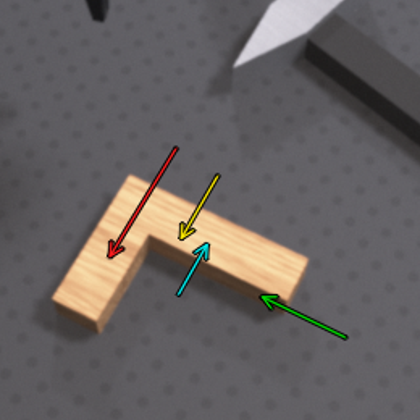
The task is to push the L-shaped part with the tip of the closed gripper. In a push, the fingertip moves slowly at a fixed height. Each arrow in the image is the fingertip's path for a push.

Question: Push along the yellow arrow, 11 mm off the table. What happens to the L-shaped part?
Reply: It slides along with almost no turn.
